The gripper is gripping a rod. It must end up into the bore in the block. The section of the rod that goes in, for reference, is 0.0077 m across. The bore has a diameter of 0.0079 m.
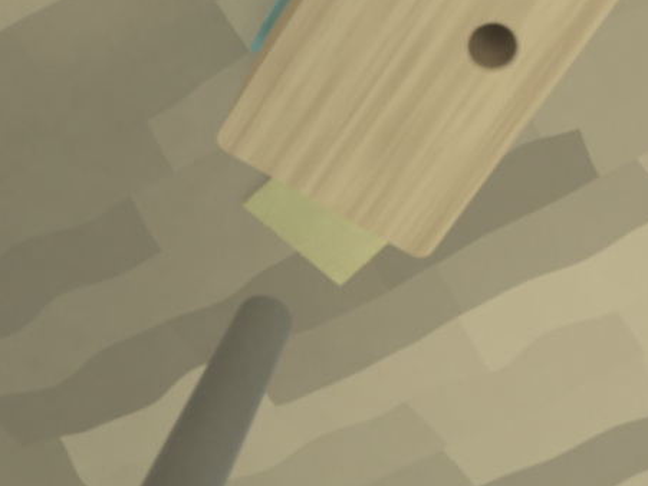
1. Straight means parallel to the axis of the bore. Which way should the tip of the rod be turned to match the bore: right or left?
Left
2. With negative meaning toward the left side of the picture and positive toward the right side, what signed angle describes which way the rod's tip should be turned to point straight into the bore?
-6°
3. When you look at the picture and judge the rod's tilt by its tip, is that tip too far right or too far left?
The tip is too far right.
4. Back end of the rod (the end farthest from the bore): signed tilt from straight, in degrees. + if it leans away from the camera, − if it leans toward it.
-5°
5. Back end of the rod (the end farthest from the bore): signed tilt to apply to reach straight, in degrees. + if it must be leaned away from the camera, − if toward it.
5°
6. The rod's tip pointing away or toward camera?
away
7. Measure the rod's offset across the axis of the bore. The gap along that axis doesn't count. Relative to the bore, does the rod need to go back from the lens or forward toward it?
Forward toward the lens, 28.1 mm.
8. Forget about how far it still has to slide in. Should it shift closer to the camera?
Yes
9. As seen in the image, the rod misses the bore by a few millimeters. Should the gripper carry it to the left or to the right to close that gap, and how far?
To the right, 28.8 mm
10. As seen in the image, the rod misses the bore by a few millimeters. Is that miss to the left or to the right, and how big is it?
To the left, 28.8 mm
